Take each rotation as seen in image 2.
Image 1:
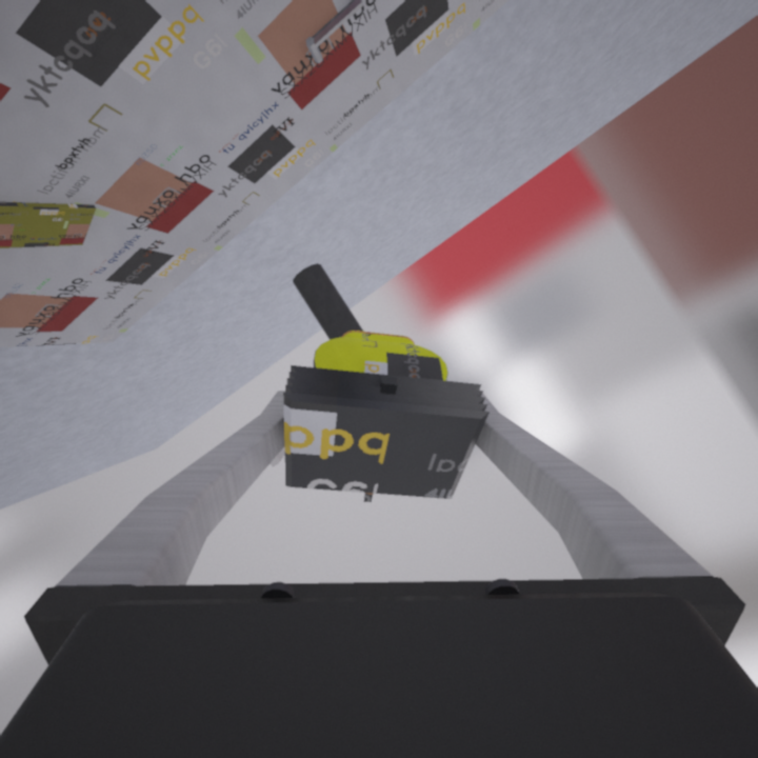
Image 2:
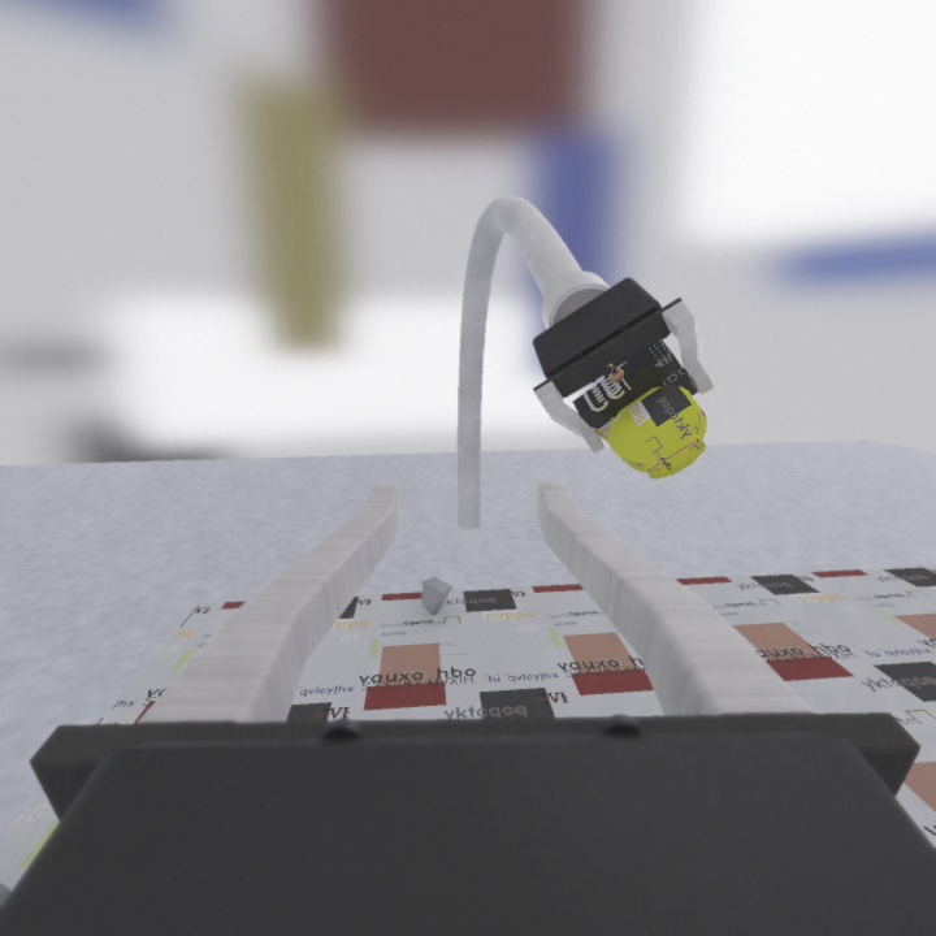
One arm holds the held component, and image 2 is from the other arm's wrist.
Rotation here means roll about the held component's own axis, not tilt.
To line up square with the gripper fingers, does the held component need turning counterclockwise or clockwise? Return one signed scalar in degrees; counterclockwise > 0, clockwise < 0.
-7
